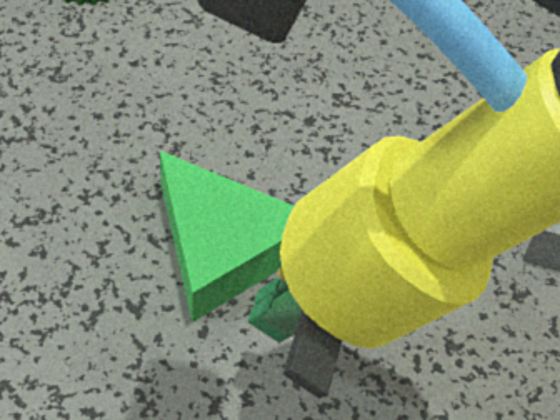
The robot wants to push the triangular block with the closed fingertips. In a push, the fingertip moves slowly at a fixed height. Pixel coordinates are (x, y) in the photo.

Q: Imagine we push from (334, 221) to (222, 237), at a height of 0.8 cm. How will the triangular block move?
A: It slides, and turns clockwise by about 25° (seen from above).
